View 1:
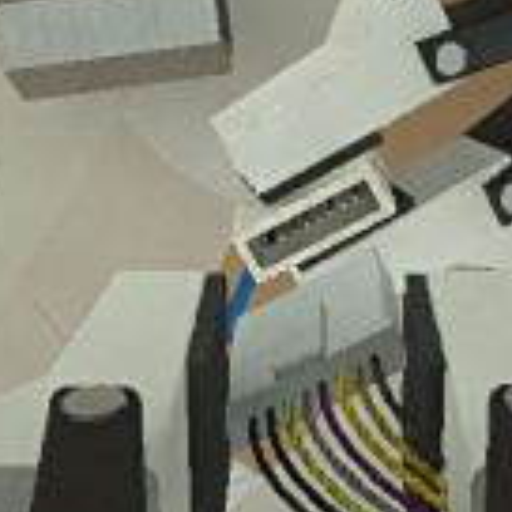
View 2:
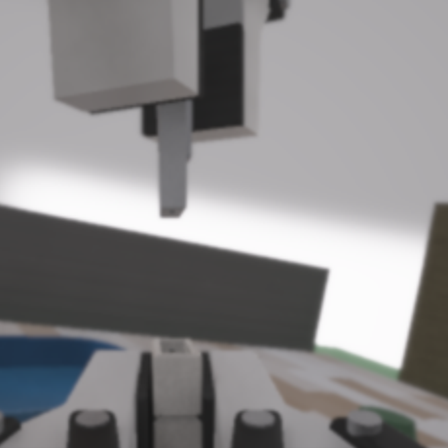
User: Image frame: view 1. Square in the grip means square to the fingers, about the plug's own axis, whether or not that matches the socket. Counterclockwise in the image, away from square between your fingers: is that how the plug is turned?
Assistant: Yes

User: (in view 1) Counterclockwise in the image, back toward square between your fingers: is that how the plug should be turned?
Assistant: No

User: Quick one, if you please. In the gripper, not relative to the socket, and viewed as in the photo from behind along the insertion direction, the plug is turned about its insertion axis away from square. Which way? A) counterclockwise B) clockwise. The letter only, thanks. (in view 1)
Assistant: A
